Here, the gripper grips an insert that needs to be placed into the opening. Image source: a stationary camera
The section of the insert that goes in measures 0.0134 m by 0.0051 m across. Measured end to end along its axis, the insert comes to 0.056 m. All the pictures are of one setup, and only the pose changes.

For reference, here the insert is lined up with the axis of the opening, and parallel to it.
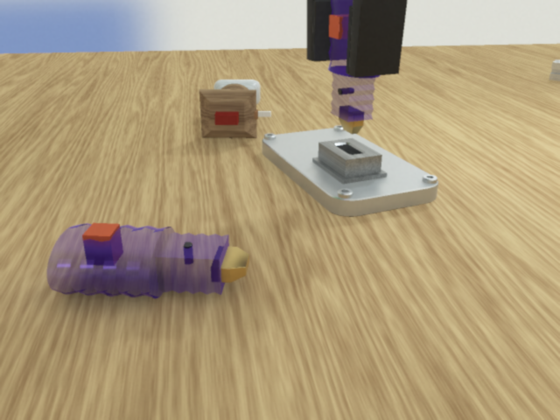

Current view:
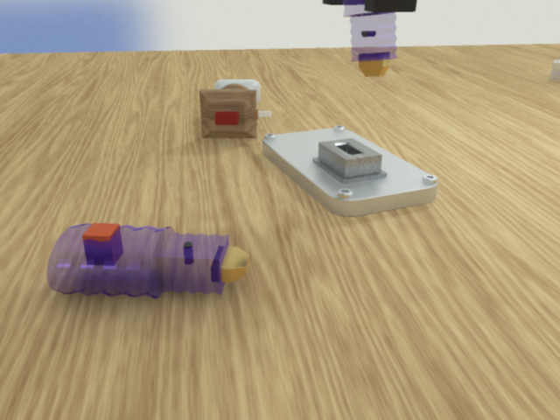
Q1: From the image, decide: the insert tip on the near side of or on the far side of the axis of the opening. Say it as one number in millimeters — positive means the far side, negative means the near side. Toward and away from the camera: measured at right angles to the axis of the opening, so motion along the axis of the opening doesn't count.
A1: 10.9

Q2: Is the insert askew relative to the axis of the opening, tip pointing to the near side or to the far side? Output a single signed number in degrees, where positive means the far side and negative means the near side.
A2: -8

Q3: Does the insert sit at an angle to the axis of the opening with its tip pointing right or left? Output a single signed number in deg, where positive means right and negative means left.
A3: 6

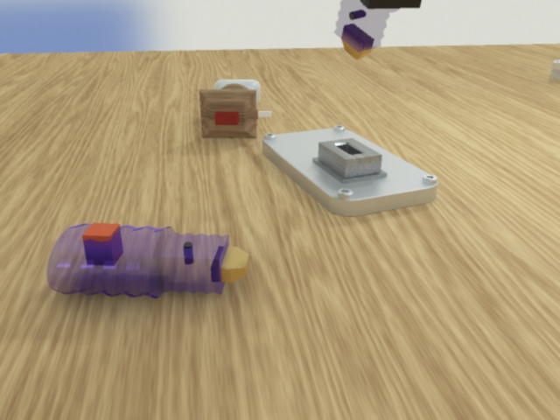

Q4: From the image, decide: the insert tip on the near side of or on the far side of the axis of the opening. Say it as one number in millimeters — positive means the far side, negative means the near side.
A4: -1.9

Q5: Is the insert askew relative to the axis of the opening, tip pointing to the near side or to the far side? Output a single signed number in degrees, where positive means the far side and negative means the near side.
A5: 21

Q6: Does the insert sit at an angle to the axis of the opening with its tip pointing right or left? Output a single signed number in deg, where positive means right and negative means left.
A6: -10

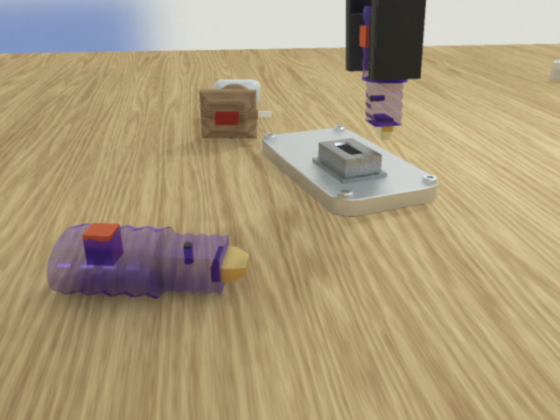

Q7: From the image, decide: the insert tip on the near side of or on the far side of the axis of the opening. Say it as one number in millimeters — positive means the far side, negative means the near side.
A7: 7.7

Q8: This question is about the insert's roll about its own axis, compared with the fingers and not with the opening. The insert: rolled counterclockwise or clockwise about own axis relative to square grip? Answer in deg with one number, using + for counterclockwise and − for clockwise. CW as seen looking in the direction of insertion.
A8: 0

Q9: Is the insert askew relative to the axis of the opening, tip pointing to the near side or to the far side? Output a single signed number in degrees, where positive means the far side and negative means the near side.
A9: -4

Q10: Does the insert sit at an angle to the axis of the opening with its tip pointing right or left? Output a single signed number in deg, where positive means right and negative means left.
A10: 3
